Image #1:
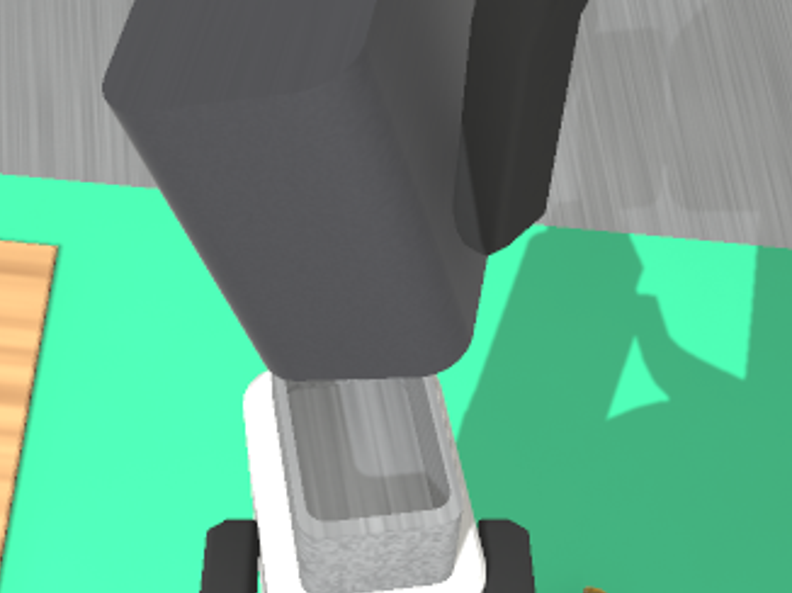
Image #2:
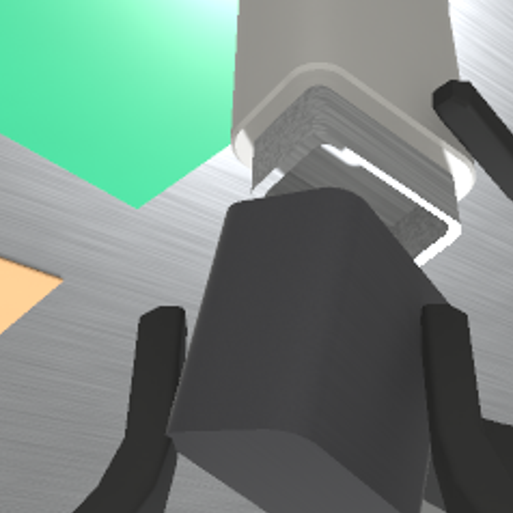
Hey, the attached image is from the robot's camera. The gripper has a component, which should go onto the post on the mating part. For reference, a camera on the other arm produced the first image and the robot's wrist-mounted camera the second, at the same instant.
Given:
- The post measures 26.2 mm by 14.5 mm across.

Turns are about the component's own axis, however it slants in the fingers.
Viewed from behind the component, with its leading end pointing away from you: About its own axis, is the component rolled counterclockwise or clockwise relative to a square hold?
counterclockwise

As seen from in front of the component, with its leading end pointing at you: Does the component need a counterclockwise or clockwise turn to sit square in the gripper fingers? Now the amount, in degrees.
counterclockwise, 30 degrees

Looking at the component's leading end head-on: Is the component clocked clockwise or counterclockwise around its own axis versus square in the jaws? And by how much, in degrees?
clockwise, 30 degrees

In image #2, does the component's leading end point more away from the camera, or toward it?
away
